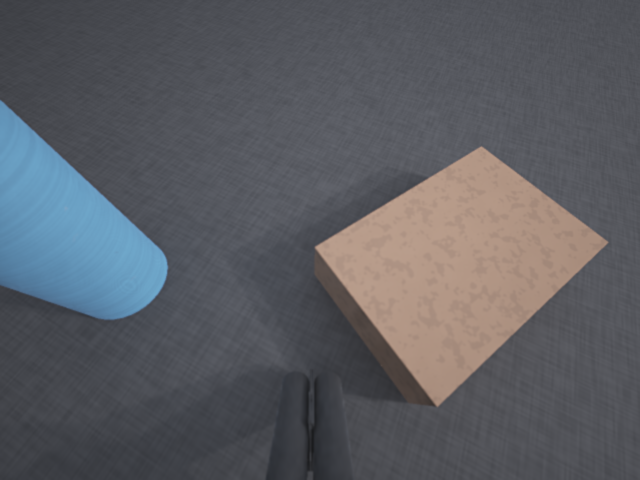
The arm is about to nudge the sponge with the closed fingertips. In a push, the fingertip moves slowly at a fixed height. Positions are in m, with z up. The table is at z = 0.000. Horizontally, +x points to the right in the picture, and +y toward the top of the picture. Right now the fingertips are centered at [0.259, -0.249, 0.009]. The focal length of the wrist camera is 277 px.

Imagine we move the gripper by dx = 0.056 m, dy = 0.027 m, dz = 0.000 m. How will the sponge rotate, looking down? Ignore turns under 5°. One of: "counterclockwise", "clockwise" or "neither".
counterclockwise

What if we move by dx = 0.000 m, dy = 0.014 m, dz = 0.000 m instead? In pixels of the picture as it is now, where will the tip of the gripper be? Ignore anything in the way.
[312, 349]

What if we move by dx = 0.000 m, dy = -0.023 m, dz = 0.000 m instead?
[310, 464]

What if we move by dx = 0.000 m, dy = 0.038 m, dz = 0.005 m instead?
[313, 287]
